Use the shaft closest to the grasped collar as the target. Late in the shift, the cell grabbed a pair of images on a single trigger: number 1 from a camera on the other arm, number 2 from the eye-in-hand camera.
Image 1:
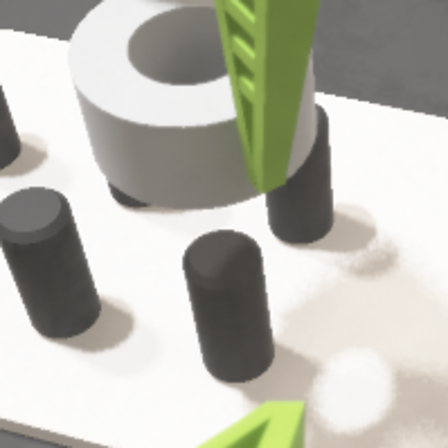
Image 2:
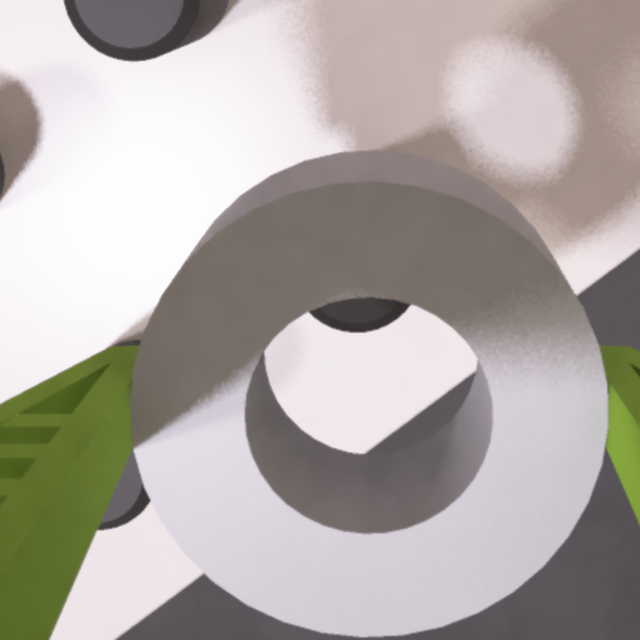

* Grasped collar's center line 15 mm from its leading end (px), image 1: (194, 72)
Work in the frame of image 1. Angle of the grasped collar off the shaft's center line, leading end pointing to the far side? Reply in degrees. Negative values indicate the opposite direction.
0
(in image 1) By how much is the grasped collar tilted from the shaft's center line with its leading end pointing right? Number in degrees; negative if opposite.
0
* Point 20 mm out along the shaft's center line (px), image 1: (211, 193)
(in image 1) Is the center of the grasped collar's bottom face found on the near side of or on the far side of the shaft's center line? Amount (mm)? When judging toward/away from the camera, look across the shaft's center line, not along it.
2.1 mm to the near side
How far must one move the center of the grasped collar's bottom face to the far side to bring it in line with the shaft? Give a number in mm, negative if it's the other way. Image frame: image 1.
2.1
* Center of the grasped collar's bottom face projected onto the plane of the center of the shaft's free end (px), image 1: (226, 259)
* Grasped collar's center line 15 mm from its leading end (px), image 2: (369, 396)
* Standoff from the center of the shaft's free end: 40.3 mm
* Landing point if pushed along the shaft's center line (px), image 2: (372, 272)
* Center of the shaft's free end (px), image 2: (356, 272)
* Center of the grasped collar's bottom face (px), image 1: (204, 130)
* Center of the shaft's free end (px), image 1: (221, 253)
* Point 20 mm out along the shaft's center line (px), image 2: (354, 307)
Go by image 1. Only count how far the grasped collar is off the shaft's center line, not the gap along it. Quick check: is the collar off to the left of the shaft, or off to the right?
It's off to the right.
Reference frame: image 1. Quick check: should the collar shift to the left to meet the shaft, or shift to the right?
It should shift to the left.
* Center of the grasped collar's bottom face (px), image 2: (371, 353)
